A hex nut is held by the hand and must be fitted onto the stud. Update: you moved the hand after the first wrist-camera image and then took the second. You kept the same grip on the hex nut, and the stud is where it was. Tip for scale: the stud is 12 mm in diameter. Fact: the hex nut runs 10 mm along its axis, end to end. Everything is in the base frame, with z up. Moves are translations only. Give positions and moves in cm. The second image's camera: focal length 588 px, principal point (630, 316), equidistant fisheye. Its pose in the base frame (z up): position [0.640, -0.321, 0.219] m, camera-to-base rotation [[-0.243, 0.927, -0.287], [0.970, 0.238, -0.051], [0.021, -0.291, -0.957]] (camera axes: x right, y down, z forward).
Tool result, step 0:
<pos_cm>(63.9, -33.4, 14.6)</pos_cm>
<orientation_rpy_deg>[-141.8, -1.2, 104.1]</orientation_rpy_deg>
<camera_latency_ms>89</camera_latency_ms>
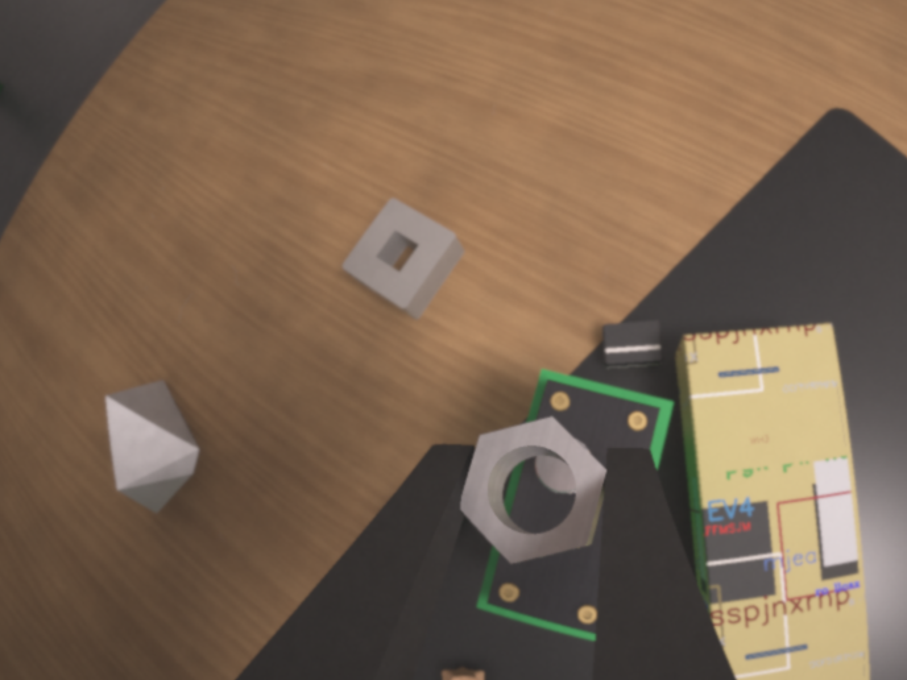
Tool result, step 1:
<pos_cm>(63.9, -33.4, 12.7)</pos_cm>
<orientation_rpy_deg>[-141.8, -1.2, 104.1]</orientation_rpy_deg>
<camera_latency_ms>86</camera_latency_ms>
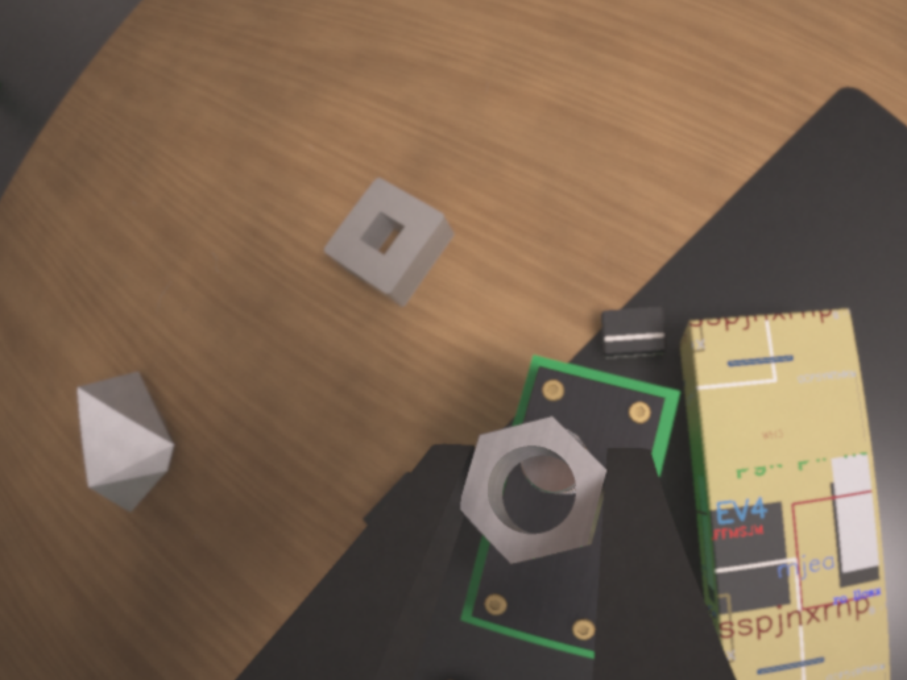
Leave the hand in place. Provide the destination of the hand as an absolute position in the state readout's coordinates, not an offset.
(63.9, -33.4, 12.7)
